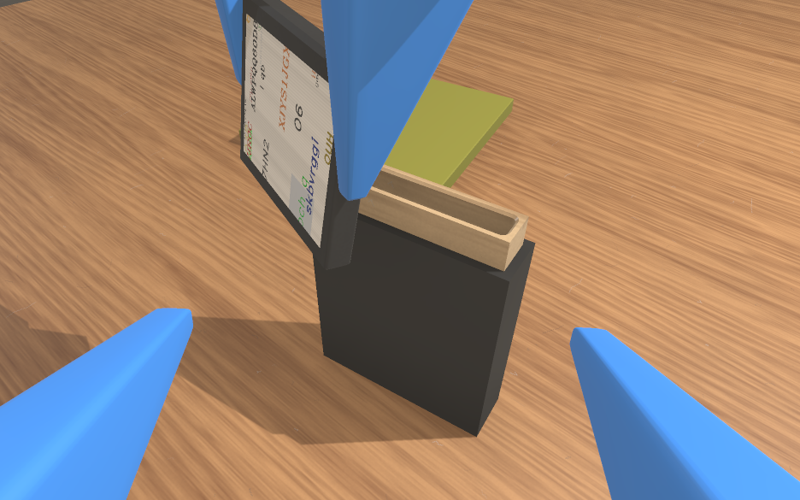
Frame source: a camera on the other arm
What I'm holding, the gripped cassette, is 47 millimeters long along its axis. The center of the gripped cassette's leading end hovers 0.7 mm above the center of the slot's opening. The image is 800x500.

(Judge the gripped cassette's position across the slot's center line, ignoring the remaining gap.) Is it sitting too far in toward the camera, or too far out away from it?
Too far in toward the camera
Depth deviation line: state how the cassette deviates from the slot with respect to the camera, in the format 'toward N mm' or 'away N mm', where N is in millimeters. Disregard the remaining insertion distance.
toward 7.1 mm
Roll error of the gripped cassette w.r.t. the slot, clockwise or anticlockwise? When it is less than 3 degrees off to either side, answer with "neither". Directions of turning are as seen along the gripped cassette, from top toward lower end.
clockwise
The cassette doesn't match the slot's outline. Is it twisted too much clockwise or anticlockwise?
clockwise
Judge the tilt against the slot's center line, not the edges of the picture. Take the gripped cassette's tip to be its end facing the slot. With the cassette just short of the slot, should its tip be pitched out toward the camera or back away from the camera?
Back away from the camera
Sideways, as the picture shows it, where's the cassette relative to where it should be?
Too far left
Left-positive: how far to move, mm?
-34.8 mm
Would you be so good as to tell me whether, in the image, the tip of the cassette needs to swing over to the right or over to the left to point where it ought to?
It needs to swing 9° over to the right.
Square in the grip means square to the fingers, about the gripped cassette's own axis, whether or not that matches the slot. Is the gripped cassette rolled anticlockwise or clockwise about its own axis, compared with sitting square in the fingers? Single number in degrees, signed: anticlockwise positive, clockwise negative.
0
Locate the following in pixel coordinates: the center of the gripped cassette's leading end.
(289, 208)
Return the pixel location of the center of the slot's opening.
(417, 191)
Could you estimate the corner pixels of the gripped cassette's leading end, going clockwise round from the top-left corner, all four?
(244, 162), (259, 160), (344, 265), (326, 270)
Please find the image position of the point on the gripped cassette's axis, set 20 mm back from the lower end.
(294, 139)
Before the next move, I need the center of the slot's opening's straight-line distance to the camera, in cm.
15.7 cm
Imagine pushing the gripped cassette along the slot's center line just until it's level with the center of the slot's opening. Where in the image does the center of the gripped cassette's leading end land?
(289, 211)
